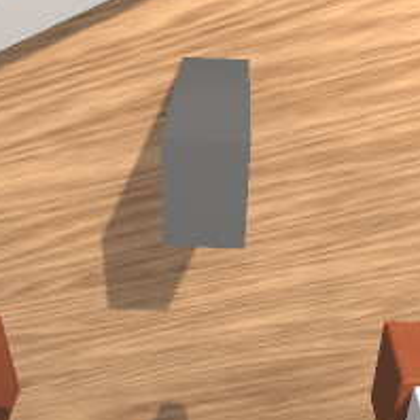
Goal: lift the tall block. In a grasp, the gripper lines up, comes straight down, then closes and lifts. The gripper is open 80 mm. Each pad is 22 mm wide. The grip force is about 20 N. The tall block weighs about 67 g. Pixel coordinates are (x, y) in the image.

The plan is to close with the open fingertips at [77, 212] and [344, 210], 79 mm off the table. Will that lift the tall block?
No.
